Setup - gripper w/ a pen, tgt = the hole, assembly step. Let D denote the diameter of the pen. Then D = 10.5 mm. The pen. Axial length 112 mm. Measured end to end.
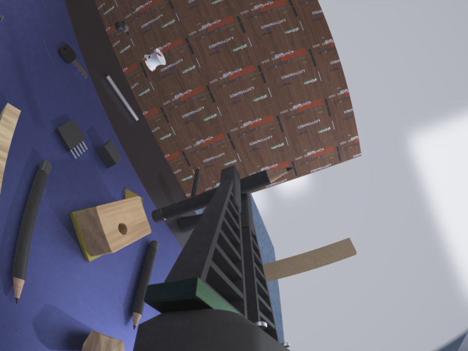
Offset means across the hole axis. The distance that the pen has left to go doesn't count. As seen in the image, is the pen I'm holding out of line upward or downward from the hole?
upward

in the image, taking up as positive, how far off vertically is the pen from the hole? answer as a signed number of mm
+2 mm

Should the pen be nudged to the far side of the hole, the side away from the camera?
No

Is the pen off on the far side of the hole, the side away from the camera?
Yes

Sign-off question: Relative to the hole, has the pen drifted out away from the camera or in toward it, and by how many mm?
Out away from the camera, 3 mm
